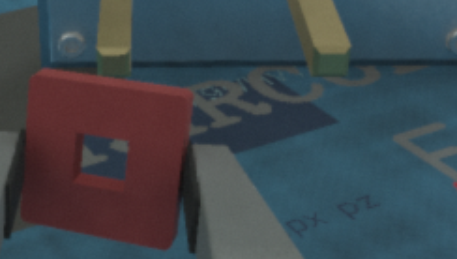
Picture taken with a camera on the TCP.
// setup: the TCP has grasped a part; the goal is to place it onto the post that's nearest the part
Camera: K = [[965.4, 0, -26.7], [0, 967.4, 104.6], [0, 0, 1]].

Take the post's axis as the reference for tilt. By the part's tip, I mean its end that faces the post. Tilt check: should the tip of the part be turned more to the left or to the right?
left
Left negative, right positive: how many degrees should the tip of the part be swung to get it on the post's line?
-13.6°
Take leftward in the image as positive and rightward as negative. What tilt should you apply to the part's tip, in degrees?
13.6°
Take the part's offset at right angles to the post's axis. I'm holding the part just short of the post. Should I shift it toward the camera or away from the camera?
I should shift it away from the camera.
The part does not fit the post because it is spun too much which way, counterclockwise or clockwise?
clockwise
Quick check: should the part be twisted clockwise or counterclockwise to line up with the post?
counterclockwise
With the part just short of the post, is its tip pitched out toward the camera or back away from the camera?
Back away from the camera
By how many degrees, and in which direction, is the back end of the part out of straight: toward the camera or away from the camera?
14.6°, toward the camera
